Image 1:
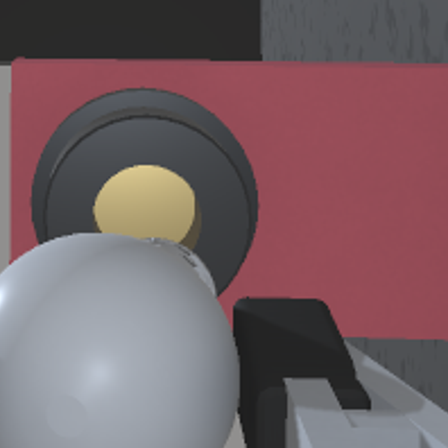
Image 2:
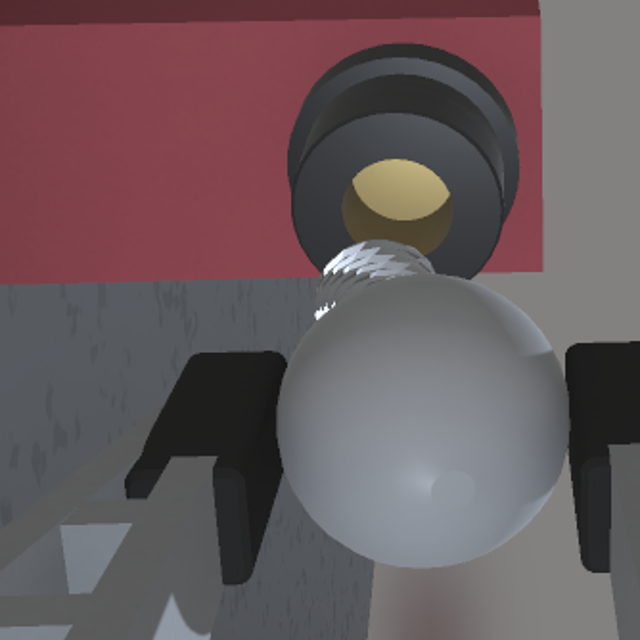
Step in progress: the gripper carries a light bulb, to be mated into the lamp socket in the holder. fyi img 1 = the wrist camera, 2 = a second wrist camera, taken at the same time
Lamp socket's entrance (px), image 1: (146, 219)
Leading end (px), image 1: (157, 295)
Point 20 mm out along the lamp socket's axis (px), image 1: (152, 247)
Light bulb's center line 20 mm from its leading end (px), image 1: (114, 352)
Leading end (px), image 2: (376, 295)
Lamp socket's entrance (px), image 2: (397, 211)
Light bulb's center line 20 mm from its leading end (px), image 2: (412, 387)
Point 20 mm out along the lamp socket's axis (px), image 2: (386, 288)
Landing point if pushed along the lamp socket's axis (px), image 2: (393, 183)
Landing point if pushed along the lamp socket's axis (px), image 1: (149, 247)
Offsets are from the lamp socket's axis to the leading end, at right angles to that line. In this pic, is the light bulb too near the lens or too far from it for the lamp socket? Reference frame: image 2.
Too near
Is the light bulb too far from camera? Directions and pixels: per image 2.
No
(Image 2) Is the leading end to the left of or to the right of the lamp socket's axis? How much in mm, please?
0.9 mm left
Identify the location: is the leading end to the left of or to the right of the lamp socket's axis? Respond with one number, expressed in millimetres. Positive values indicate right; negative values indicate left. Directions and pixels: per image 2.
-0.9
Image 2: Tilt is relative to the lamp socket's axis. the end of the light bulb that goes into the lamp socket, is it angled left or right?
left
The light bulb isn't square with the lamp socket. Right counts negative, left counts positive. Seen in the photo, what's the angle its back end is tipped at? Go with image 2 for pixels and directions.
-12°
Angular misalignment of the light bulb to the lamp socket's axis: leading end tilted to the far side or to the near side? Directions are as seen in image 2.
Far side
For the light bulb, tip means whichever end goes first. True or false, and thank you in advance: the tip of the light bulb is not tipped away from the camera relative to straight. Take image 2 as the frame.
False
